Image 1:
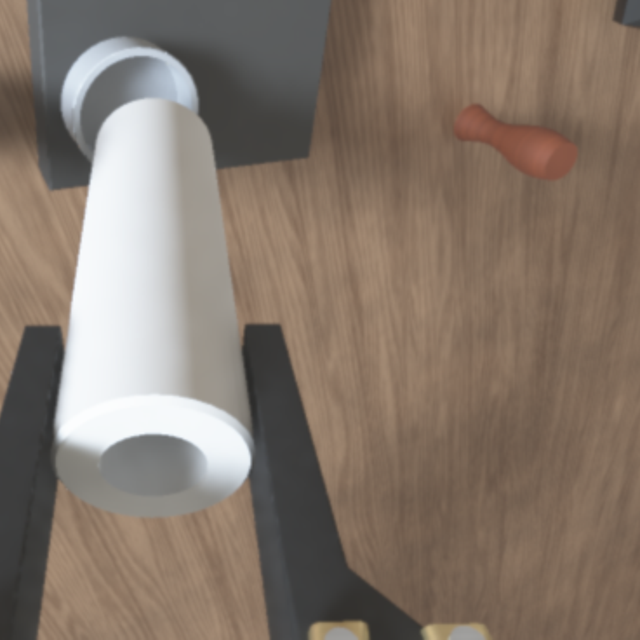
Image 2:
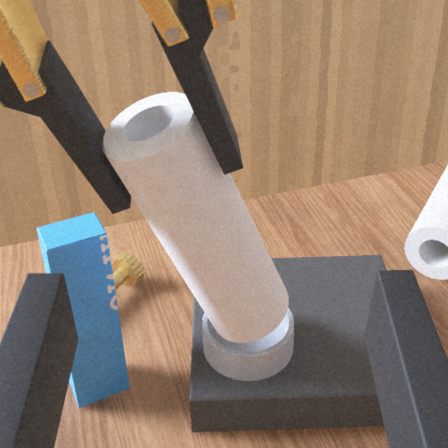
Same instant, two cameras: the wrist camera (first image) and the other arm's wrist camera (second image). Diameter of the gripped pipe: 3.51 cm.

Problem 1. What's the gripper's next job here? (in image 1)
Swing the gripped pipe's rear end 19.4° to the right and 8.1° toward the top of the picture, pivoting on its tip. Shift the gripped pipe 6.9 mm toward the top of the picture. Then slide it straight in.
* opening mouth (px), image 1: (137, 115)
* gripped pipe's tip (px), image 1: (154, 151)
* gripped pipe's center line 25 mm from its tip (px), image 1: (153, 198)
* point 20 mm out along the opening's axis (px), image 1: (159, 136)
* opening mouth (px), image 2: (248, 320)
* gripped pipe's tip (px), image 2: (249, 307)
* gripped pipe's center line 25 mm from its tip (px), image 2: (230, 271)
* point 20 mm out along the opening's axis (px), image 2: (247, 286)
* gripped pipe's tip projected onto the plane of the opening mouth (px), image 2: (250, 331)
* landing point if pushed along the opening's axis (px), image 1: (139, 135)
